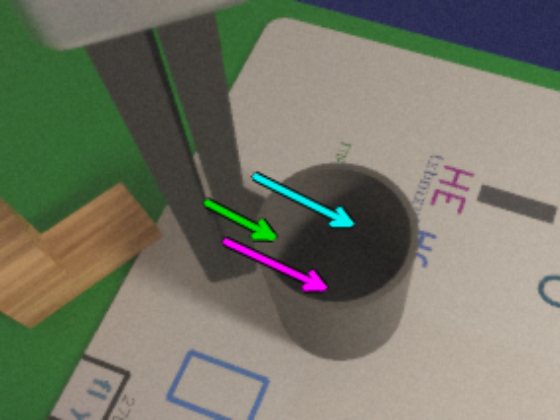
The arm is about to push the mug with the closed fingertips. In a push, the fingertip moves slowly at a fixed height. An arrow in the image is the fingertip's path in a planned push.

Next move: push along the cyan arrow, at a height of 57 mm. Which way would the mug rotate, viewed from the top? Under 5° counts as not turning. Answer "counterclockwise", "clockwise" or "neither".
clockwise
